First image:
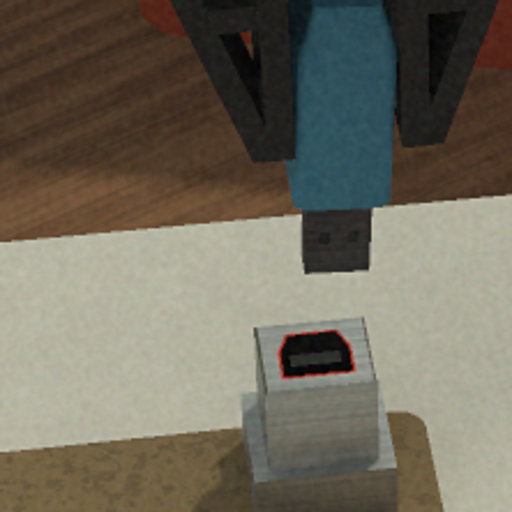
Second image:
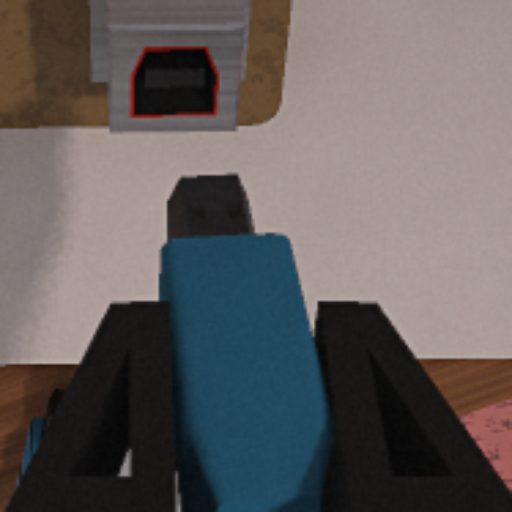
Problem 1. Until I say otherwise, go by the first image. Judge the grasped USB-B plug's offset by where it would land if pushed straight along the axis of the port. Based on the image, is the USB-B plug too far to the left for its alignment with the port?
No

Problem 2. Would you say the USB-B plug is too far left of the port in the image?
No

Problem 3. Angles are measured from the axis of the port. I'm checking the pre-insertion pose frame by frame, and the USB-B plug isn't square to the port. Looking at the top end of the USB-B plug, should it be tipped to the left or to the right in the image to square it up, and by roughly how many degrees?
To the left, about 3.2°

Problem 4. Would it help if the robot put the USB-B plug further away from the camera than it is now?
Yes
